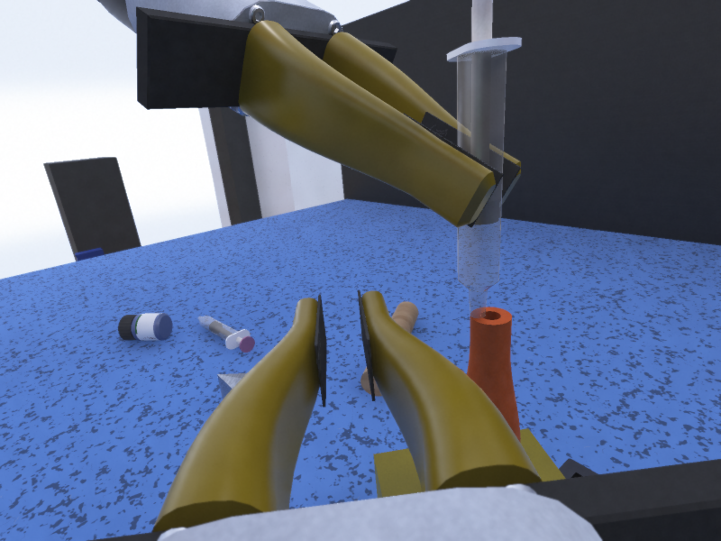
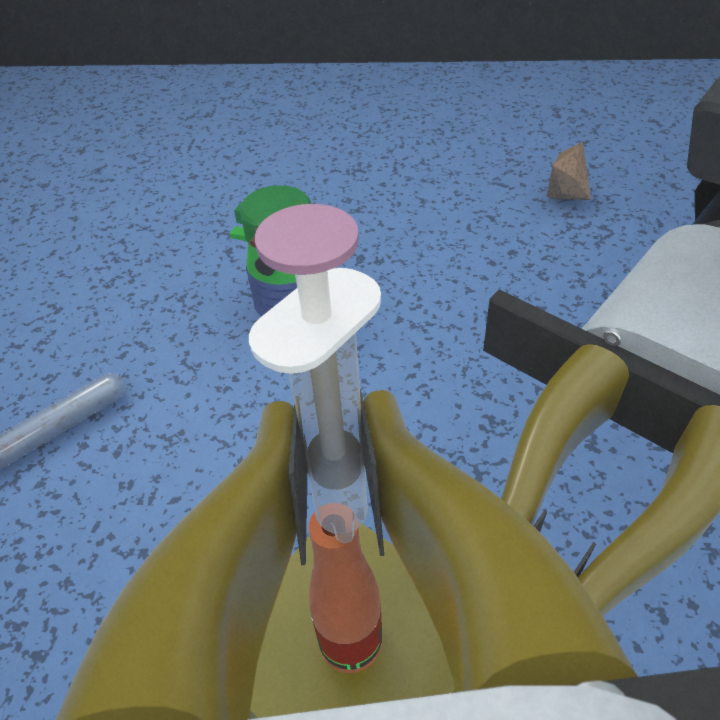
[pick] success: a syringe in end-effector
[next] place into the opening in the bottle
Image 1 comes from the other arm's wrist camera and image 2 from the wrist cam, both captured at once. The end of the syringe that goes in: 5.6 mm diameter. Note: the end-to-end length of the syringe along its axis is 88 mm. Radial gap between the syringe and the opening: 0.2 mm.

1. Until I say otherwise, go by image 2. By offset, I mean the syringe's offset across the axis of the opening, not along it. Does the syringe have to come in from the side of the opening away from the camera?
No
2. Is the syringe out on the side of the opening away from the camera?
No
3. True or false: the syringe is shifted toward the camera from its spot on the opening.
True
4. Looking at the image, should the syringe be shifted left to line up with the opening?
Yes
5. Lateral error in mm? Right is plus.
2.4 mm
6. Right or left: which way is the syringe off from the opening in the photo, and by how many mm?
Right, 2.4 mm
